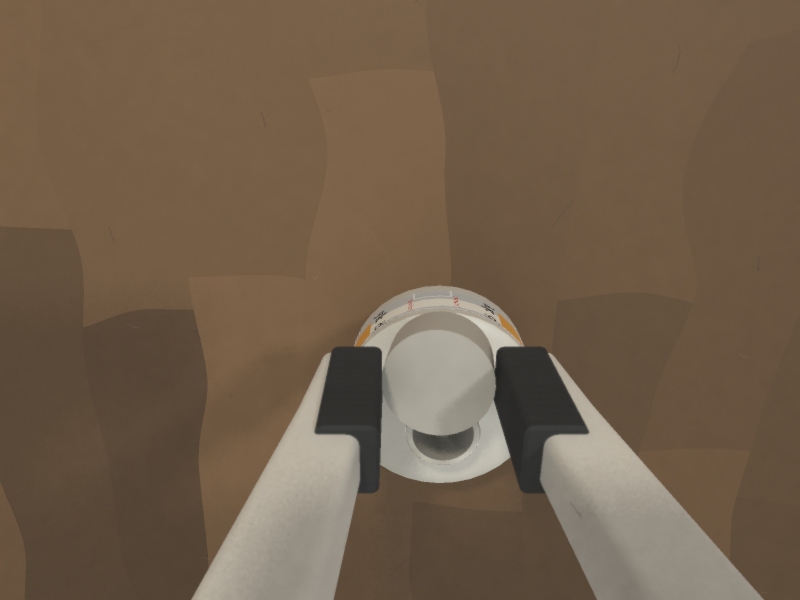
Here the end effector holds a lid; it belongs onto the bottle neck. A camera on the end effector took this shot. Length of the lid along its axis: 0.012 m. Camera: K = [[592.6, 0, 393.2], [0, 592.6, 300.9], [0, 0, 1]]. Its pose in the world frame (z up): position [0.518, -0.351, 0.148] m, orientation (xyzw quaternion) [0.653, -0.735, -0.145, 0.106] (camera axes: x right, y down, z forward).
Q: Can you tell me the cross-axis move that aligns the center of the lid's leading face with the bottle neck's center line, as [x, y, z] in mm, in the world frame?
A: [-19.8, 1.3, 0.0]
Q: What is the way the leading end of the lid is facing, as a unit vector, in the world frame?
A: [-0.09, -0.08, -0.99]
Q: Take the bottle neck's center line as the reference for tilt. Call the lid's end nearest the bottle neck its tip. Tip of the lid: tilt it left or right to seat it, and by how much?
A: Left by 5°
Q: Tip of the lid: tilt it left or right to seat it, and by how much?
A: Left by 5°
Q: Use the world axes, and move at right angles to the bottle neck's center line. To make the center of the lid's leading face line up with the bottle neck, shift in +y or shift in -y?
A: +y
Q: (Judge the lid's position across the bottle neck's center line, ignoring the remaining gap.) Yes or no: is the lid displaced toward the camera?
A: Yes
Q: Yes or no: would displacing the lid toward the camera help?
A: No
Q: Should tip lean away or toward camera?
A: toward
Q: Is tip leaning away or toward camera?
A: away
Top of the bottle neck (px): x=443, y=434
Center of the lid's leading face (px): x=440, y=360
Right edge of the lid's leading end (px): x=493, y=358
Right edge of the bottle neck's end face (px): x=480, y=431
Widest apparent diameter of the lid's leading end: 104 px
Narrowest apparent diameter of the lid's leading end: 96 px
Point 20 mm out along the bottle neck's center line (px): x=447, y=492
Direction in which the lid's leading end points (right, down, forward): [0.13, -0.28, 0.95]
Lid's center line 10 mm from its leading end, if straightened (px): x=443, y=383
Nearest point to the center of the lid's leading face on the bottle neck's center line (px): x=443, y=441
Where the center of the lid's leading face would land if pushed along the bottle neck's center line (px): x=440, y=354
